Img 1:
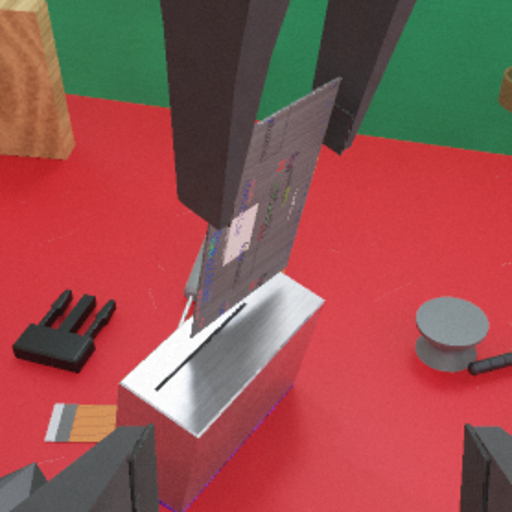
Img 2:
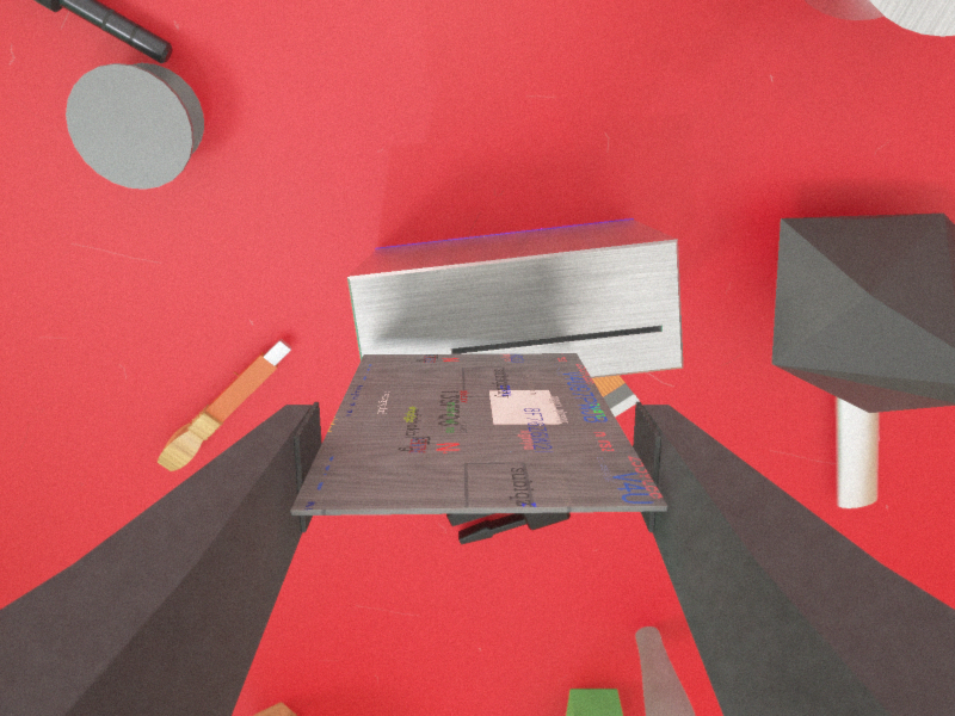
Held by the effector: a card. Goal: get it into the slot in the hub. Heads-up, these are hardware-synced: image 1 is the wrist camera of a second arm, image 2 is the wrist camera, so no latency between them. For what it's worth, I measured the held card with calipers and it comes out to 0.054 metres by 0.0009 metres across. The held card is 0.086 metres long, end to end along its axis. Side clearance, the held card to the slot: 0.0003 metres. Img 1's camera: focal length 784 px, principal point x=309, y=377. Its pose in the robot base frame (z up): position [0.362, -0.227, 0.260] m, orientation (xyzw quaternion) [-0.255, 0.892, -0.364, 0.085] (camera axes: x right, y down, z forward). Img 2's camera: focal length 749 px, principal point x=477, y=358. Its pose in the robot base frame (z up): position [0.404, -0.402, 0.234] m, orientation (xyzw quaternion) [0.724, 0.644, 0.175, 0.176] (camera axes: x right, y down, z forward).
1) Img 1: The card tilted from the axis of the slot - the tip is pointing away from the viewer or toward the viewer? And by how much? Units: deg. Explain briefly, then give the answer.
Tip at x=240, y=300
50 mm back along its center line: x=263, y=201
If it were straight, that would be at x=265, y=199
The difference has a component of 2.3 px toward the viewer
At about 2.03 px/mm, that's 2.3 / 2.03 = 1.1 mm
Its rear end leans asin(1.1 / 50) = 1° that way, so its tip points away from the viewer
Final answer: 1° away
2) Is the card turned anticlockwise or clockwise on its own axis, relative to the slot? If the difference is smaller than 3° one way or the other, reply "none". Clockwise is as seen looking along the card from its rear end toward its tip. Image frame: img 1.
clockwise
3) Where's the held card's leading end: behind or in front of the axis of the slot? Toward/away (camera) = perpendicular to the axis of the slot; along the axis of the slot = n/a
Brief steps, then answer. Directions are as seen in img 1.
Img 1: tip at x=240, y=300, slot at x=203, y=344
Img 2: tip at x=470, y=355, slot at x=556, y=340
Let g be the gap along the axis, d the offset away from img 1's camera, and s the offset to the right in img 1
s ≈ 9.8 mm
In img 1 it looks 18.8 mm out along the axis: 0.63 g + 0.78 d - 0.02 s = 18.8
In img 2 it looks -21.4 mm across the axis (right is positive): -0.99 d - 0.16 s = -21.4
Solving: g = 5.4 mm, d = 20.0 mm
Final answer: behind
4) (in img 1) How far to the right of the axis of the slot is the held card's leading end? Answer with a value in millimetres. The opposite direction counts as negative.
9.8
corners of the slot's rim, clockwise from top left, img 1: x=155, y=387, x=243, y=302, x=246, y=305, x=158, y=390
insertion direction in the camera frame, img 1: [-0.23, 0.58, 0.78]
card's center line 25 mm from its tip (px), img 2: x=472, y=384
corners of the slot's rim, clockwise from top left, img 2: x=454, y=348, x=658, y=326, x=658, y=331, x=455, y=354
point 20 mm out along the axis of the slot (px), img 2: x=564, y=361
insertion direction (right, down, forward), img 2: [0.00, -0.27, 0.96]
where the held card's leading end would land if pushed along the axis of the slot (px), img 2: x=470, y=350
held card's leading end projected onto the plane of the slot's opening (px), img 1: x=238, y=309
